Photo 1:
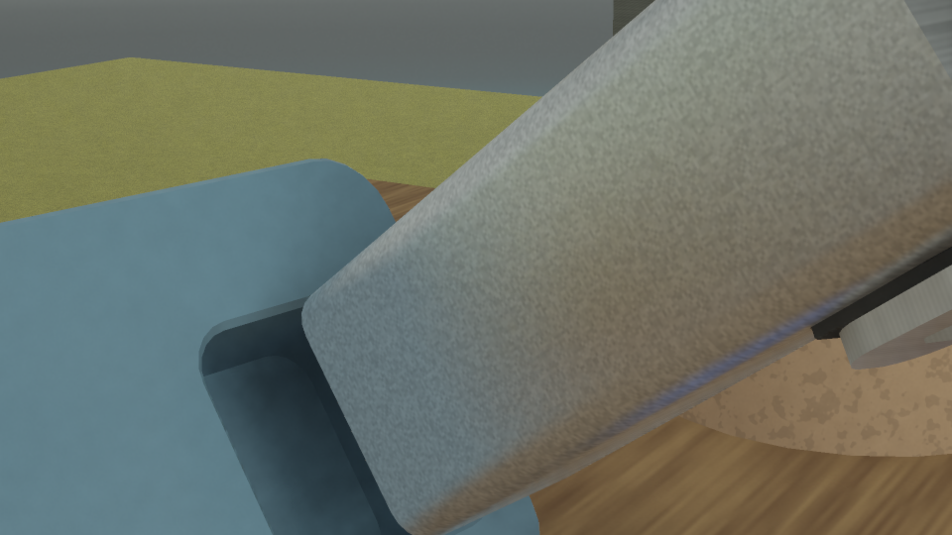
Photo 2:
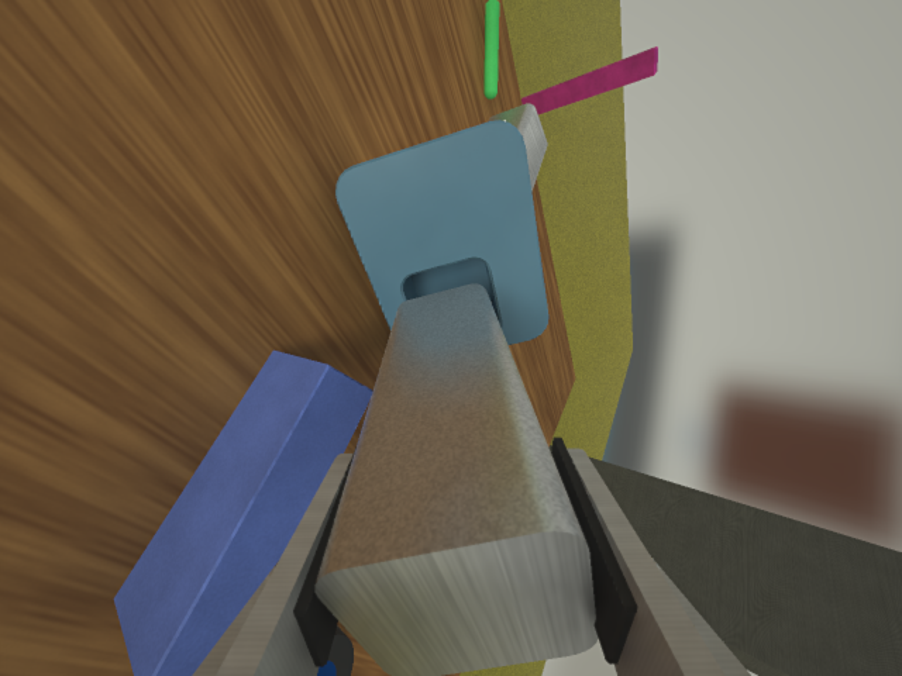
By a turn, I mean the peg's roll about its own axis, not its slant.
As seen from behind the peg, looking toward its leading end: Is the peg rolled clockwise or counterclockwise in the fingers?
counterclockwise
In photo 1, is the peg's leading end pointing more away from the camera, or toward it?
away
